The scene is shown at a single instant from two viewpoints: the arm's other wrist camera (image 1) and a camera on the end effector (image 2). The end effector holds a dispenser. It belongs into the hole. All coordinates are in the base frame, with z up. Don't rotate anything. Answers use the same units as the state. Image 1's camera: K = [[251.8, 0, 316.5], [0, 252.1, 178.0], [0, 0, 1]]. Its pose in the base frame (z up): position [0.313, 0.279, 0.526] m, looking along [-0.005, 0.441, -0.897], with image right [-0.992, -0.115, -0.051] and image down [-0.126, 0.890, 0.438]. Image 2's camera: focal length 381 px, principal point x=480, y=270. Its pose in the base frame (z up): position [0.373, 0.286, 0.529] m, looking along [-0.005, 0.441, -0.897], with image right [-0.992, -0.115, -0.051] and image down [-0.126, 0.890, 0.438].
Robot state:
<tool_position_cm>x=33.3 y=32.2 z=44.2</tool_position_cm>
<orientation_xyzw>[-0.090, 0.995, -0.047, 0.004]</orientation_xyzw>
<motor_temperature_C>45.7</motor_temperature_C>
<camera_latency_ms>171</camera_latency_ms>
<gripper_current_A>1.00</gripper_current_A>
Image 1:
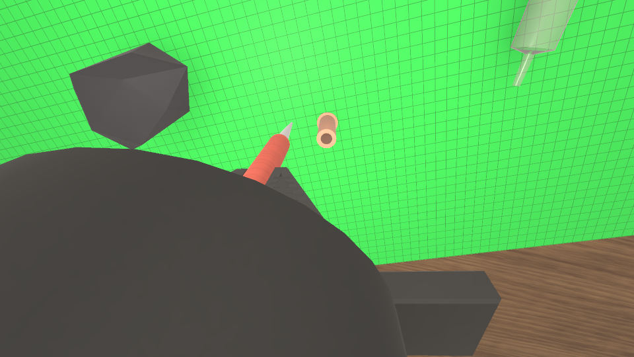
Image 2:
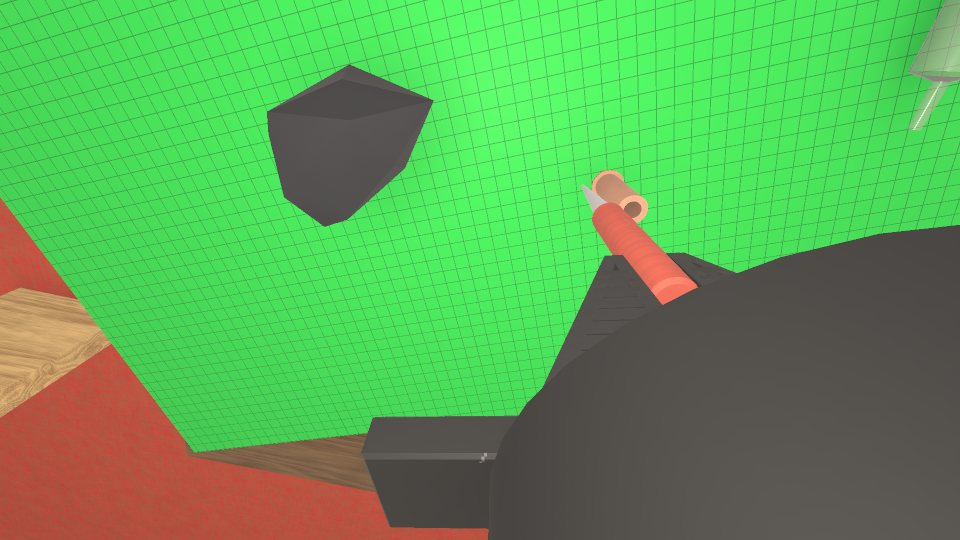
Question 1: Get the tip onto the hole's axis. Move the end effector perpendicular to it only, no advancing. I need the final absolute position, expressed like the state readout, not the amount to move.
x=30.9 y=33.0 z=44.2
